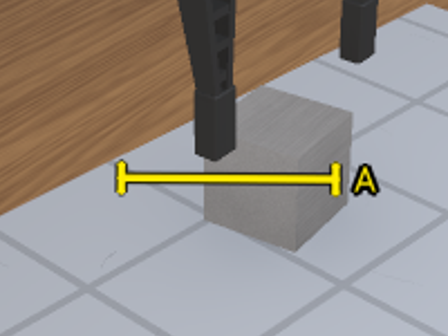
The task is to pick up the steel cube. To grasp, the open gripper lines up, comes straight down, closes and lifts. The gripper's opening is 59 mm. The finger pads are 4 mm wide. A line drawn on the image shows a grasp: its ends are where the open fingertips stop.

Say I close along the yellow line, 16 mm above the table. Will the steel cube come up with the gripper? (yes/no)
no
